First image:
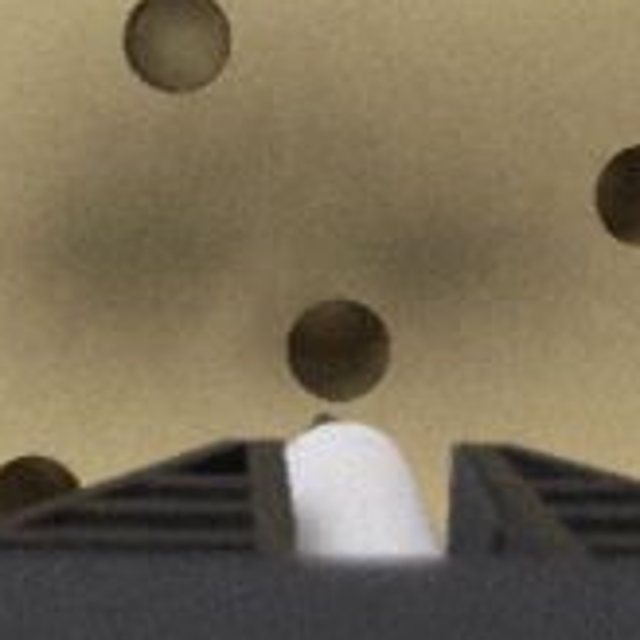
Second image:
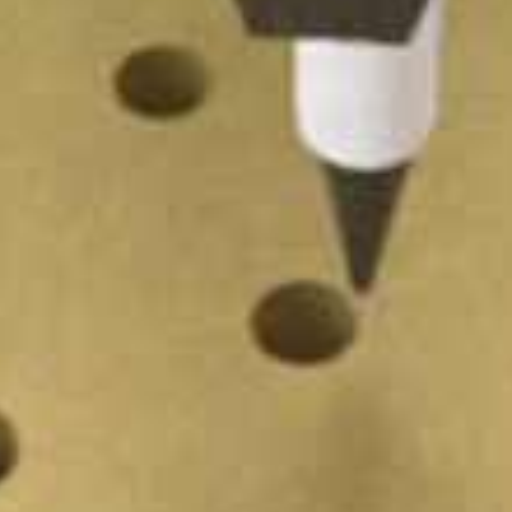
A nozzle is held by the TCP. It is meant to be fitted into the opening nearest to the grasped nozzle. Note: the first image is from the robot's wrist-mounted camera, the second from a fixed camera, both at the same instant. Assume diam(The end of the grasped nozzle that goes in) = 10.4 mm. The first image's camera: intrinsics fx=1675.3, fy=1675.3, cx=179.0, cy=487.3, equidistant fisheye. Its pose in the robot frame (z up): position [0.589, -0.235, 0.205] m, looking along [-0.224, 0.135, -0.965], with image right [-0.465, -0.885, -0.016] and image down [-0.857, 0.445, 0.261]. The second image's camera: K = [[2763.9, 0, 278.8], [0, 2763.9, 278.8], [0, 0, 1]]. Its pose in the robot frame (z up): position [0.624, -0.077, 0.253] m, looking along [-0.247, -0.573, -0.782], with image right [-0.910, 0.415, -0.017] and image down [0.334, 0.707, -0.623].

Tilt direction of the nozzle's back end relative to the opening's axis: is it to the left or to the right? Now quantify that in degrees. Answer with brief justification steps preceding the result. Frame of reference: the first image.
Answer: Leading end at [323, 423]
30 mm back along its center line: [347, 507]
If it were straight, that would be at [348, 504]
The difference has a component of 1.2 px to the left
At about 11.96 px/mm, that's 1.2 / 11.96 = 0.1 mm
Its back end leans asin(0.1 / 30) = 0° that way
=> 0 degrees
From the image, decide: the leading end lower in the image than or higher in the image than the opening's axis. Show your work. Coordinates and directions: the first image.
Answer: Leading end at [323, 423], opening at [338, 350]
Gap along the axis ≈ 8.7 mm
Pushed straight in, it lands at [318, 404]
Its miss has a component of 54.3 px toward the bottom of the picture
Scale that way ≈ 9.32 px/mm
Offset = 54.3 / 9.32 = 5.8 mm
=> Lower
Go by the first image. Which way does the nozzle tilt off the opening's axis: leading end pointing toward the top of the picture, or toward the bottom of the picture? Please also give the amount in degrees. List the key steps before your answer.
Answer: Leading end at [323, 423]
30 mm back along its center line: [347, 507]
If it were straight, that would be at [348, 504]
The difference has a component of 3.6 px toward the bottom of the picture
At about 11.58 px/mm, that's 3.6 / 11.58 = 0.3 mm
Its back end leans asin(0.3 / 30) = 1° that way, so its leading end points toward the top of the picture
=> Up, 1 degree
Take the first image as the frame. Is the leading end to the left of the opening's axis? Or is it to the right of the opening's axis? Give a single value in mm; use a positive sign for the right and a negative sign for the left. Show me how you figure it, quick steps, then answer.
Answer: Leading end at [323, 423], opening at [338, 350]
Gap along the axis ≈ 8.7 mm
Pushed straight in, it lands at [318, 404]
Its miss has a component of 19.5 px to the left
Scale that way ≈ 9.48 px/mm
Offset = 19.5 / 9.48 = 2.1 mm
=> -2.1
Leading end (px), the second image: [361, 286]
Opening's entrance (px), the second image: [304, 322]
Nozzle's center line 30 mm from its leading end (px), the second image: [367, 78]
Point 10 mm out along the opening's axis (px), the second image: [303, 260]
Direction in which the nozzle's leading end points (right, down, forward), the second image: [0.01, 0.62, 0.78]
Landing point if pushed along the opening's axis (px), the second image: [361, 341]
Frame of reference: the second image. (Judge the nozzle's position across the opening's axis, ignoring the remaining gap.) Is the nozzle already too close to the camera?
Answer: Yes
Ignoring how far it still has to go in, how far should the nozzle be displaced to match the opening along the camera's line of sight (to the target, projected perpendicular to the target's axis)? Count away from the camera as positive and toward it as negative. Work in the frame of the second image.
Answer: +2.3 mm
